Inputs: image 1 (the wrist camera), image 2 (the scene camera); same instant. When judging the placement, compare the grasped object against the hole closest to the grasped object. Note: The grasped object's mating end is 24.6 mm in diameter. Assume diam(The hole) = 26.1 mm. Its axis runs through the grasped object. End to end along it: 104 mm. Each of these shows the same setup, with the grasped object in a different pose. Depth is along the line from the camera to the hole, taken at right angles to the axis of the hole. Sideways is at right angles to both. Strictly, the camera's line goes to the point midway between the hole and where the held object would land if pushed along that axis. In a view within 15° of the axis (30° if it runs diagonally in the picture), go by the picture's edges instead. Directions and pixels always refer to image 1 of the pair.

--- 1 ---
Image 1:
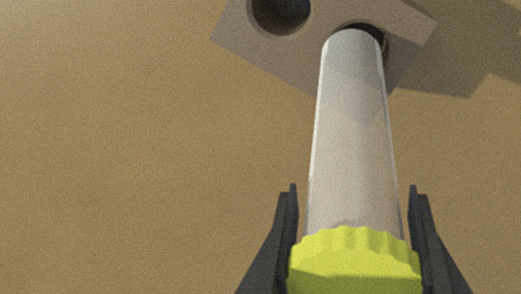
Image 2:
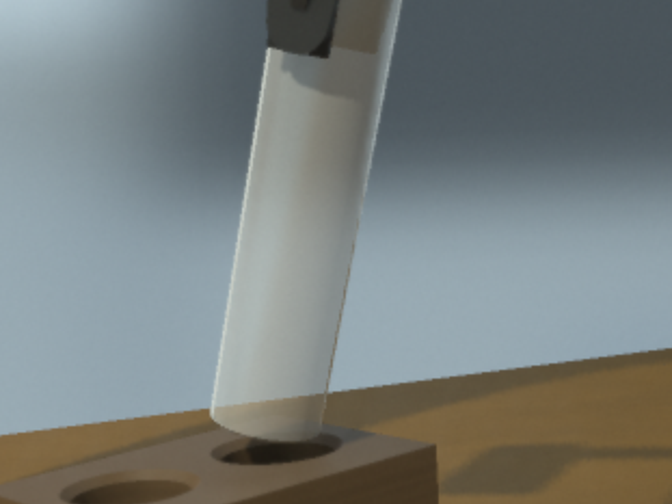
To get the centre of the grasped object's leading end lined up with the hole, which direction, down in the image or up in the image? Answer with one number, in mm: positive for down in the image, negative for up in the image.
0.8
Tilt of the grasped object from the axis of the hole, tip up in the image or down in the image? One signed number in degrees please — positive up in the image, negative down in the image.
15.3
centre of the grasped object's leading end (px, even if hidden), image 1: (351, 54)

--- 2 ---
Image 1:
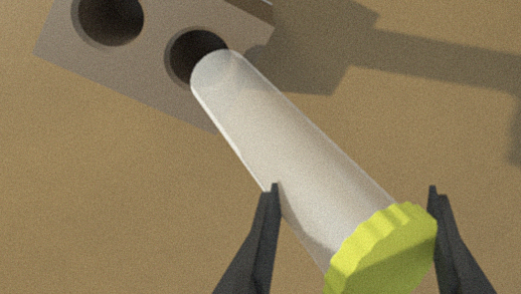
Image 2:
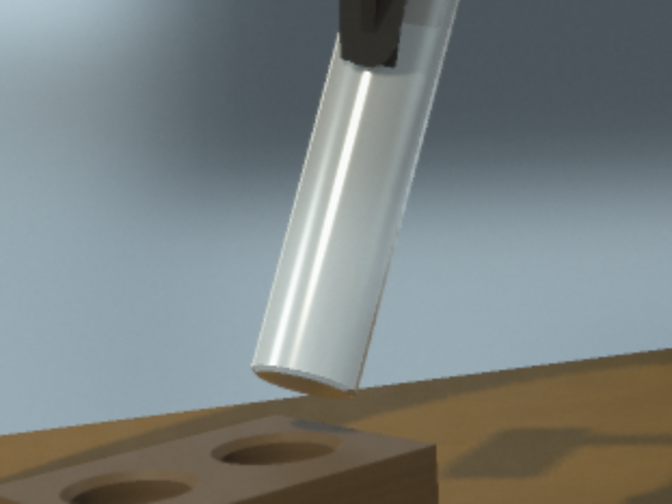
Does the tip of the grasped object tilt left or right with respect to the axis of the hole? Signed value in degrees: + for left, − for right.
28.0
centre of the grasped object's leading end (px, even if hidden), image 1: (219, 76)

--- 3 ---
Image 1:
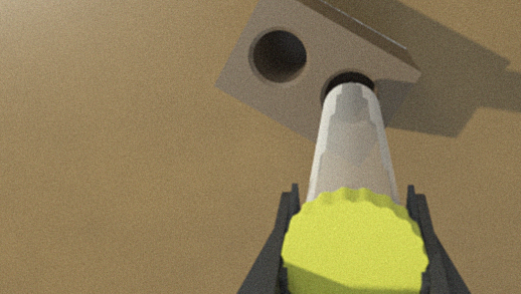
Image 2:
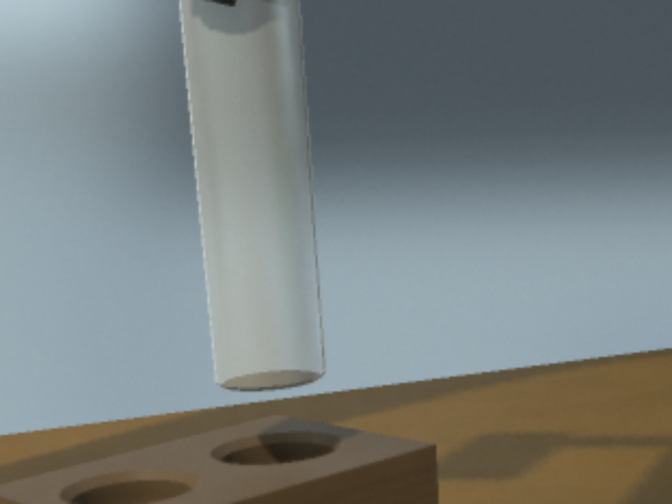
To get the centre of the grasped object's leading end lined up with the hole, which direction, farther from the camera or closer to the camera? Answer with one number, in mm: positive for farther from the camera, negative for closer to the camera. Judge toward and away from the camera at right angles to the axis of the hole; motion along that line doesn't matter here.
0.0
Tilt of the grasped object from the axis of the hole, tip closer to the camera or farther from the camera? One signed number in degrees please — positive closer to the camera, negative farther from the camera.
0.0
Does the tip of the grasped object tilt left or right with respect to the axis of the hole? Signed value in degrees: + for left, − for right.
0.0
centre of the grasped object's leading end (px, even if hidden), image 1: (351, 109)

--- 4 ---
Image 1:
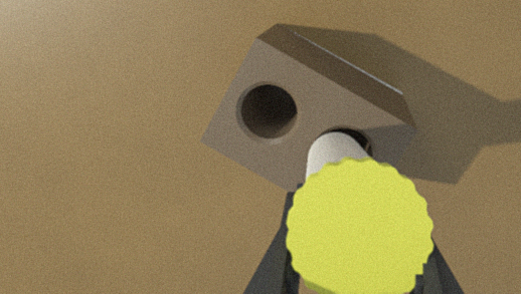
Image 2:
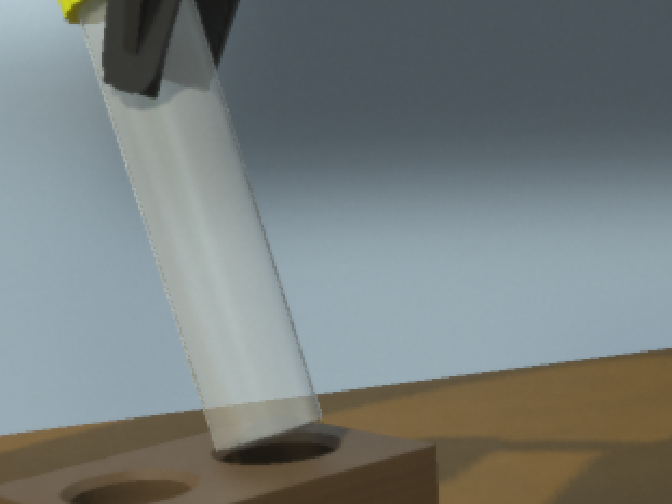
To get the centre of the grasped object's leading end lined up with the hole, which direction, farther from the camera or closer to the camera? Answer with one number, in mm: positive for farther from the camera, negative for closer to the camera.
-0.5
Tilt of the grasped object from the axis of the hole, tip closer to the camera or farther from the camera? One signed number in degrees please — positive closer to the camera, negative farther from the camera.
-15.9
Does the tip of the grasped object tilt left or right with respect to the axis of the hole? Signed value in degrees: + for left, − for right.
3.8
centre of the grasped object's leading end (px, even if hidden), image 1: (335, 160)
